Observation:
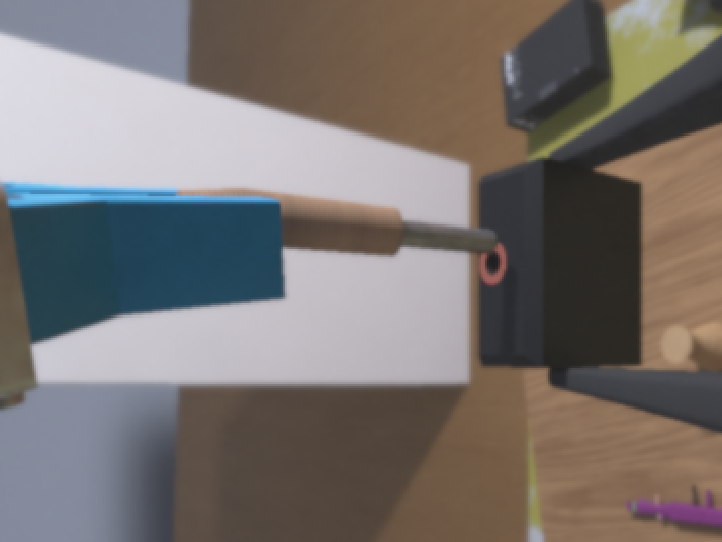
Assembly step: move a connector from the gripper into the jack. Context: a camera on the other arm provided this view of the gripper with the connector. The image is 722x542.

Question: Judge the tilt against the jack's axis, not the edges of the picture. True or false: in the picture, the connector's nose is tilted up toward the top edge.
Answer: True
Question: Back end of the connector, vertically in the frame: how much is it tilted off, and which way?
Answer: 2°, down
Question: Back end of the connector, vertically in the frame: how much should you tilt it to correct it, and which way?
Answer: 2°, up
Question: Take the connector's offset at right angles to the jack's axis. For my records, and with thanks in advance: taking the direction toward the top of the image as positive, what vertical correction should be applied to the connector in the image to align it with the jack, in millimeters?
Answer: -3.5 mm
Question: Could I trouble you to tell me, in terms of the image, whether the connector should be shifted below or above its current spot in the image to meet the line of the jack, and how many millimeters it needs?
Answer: Below, 3.5 mm
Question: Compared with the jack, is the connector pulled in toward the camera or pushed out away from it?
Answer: Pulled in
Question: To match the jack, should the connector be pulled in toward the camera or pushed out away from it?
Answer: Pushed out
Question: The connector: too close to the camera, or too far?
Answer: Too close
